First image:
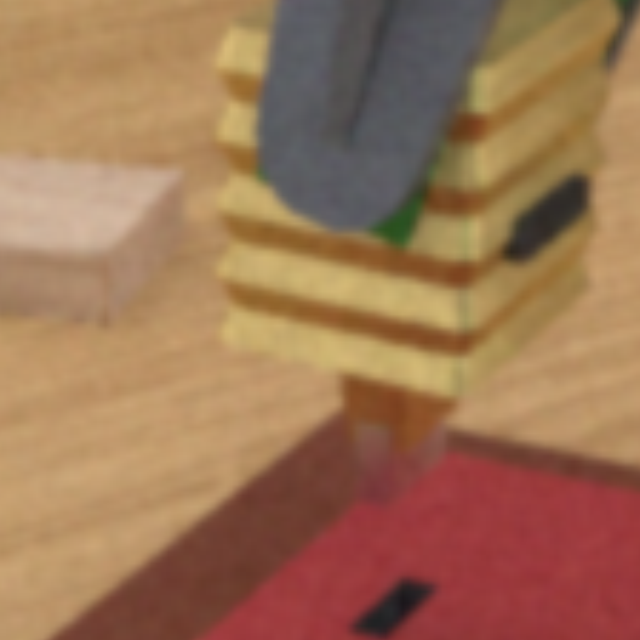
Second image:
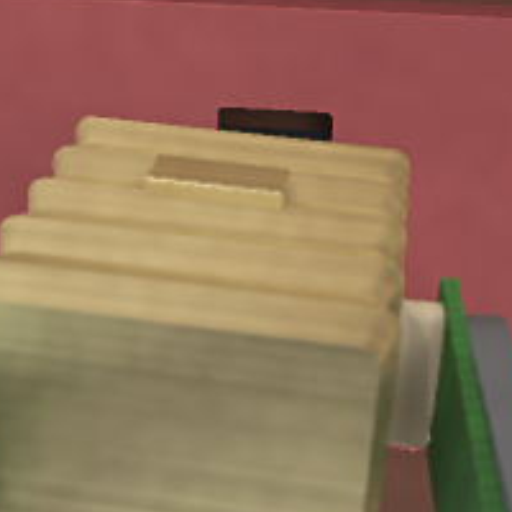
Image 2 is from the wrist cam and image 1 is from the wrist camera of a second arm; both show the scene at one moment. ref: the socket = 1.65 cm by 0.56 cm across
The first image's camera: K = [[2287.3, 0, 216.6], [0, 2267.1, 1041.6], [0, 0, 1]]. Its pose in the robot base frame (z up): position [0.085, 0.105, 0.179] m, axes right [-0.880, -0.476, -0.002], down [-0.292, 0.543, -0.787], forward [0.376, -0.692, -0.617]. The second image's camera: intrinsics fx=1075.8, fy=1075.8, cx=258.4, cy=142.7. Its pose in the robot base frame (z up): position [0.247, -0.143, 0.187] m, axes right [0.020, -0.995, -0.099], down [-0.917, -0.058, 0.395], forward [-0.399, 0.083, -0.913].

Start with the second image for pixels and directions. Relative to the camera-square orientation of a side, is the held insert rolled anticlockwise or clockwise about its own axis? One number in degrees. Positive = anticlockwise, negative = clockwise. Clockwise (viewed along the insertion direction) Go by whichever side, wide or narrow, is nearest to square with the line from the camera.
+13
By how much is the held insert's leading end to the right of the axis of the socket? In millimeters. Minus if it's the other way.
-0.1
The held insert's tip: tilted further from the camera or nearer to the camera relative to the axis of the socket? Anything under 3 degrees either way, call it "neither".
neither
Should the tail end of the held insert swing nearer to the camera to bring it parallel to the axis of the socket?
Yes
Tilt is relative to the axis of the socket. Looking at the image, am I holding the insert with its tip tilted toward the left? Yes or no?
No
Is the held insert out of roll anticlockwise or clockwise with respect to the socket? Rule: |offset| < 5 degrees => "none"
none
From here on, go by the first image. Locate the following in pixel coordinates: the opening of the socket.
(394, 608)
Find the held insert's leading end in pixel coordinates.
(400, 479)
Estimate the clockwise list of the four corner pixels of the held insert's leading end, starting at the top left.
(355, 500), (411, 451), (443, 459), (388, 509)
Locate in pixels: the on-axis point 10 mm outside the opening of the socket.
(398, 534)
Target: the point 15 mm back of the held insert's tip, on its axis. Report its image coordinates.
(405, 361)
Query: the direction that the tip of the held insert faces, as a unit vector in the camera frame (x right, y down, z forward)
[0.01, 0.75, 0.66]
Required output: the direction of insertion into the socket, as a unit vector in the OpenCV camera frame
[0.00, 0.79, 0.62]
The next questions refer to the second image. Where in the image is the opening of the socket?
(274, 127)
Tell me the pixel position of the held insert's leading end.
(262, 178)
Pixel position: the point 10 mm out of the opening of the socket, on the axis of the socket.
(268, 156)
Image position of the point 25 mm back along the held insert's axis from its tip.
(228, 281)
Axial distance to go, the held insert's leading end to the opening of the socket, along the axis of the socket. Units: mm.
17.2 mm
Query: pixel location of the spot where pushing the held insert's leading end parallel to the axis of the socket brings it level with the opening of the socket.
(273, 127)
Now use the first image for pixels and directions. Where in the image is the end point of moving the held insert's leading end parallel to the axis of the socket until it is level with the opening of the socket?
(393, 608)
